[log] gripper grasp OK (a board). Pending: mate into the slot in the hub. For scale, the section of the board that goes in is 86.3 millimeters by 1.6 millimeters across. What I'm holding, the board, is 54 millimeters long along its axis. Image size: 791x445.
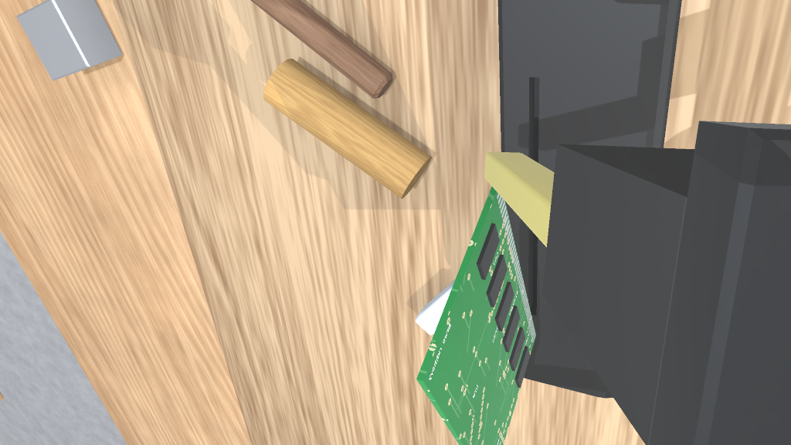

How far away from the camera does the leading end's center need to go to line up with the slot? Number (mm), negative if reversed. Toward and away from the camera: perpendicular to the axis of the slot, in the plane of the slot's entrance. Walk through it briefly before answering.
Leading end at [519, 270], slot at [533, 209]
Gap along the axis ≈ 22.7 mm
Pushed straight in, it lands at [538, 232]
Its miss has a component of 18.3 px farther from the camera
Scale that way ≈ 2.55 px/mm
Offset = 18.3 / 2.55 = 7.2 mm
Final answer: -7.2

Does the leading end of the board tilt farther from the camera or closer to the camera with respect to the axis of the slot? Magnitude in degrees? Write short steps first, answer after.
If it were straight, the board would be seen about 39° from end-on
It's seen about 62° from end-on
Its tail end leans 62 - 39 = 23° farther from the camera, so its leading end points closer to the camera
Final answer: 23 degrees closer

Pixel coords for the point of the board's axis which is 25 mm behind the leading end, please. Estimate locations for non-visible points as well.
[494, 344]

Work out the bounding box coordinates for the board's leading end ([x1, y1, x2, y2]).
[495, 184, 535, 332]

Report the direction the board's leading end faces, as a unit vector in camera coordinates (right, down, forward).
[0.38, -0.80, 0.48]

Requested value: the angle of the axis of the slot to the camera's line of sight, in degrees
33

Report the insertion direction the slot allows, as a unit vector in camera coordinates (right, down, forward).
[0.44, -0.49, 0.75]

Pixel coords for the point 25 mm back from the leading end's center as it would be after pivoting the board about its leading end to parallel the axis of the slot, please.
[492, 321]

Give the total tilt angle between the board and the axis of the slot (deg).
24
